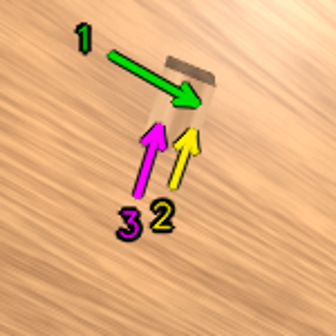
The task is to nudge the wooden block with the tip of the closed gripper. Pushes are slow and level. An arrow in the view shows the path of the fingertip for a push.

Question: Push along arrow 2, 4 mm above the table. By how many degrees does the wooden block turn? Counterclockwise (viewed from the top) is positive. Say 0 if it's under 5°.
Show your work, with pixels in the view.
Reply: The push goes from [173, 186] to [192, 132].
In the view, it goes mostly up.
The center of mass is at [178, 107]. Projected to the push's height, it's at [179, 101].
The push's line passes right of the center of mass.
Pushing up, right of the center of mass, turns it counterclockwise.
Answer: 19
